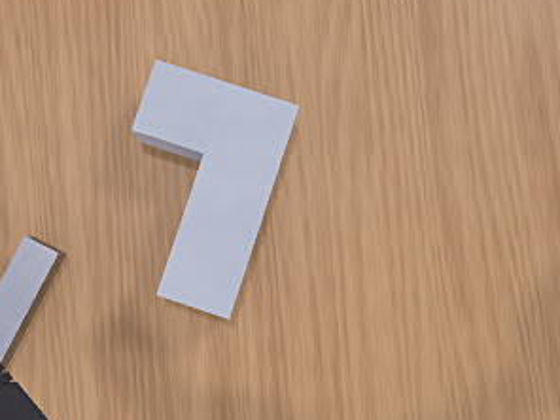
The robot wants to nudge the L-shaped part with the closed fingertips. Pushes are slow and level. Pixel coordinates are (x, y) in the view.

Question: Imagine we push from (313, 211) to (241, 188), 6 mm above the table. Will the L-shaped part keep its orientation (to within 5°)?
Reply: Yes.
